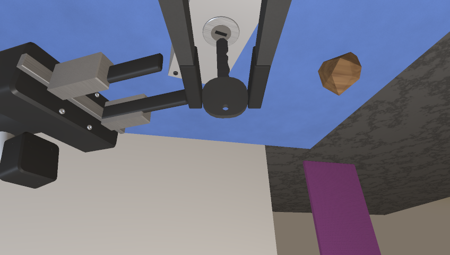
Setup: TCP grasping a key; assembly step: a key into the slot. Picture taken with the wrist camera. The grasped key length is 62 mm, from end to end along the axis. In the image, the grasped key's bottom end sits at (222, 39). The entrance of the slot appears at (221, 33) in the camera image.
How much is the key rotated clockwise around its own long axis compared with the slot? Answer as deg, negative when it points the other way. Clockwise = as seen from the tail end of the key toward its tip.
-21
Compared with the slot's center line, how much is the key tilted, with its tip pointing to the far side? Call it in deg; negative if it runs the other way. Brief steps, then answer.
If it were straight, the key would be seen about 41° from end-on
It's seen about 45° from end-on
Its tail end leans 45 - 41 = 4° to the far side, so its tip points to the near side
Final answer: -4
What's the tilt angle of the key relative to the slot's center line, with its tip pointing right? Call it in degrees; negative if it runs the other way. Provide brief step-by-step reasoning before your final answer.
Tip at (222, 39)
50 mm back along its center line: (225, 100)
If it were straight, that would be at (223, 97)
The difference has a component of 1.6 px right
At about 1.65 px/mm, that's 1.6 / 1.65 = 1.0 mm
Its tail end leans asin(1.0 / 50) = 1° that way, so its tip points left
Final answer: -1
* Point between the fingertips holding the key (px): (225, 99)
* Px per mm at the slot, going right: 1.4
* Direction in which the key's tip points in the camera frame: [-0.04, -0.89, 0.45]
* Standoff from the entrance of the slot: 5.7 mm
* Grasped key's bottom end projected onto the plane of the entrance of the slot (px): (221, 33)
